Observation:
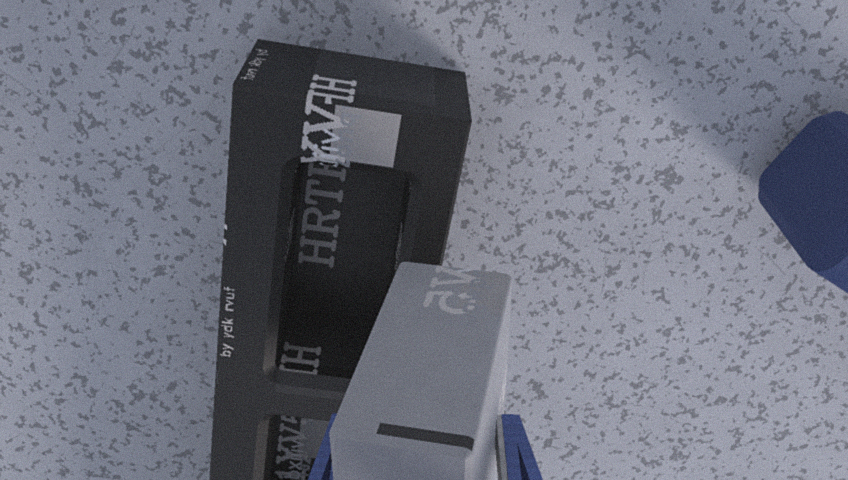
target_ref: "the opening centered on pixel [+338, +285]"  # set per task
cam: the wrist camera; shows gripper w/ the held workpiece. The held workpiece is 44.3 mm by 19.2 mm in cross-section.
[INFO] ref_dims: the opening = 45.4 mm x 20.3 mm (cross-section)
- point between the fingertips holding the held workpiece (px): [425, 426]
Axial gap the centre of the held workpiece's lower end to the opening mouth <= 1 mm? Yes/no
no
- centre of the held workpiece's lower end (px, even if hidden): [454, 365]
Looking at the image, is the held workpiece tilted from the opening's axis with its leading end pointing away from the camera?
no
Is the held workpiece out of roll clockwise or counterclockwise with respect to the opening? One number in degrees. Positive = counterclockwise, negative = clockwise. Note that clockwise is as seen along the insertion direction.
9.4
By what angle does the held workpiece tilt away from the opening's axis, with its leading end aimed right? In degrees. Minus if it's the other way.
12.0
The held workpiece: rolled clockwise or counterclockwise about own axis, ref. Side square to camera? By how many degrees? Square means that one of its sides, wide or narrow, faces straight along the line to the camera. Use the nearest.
10.9° counterclockwise
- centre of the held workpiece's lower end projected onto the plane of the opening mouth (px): [452, 338]
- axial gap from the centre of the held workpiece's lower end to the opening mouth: 8.3 mm
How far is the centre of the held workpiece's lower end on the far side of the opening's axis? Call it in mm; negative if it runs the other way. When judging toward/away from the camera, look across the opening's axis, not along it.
10.8
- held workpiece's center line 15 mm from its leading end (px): [437, 423]
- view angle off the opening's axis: 33.1°
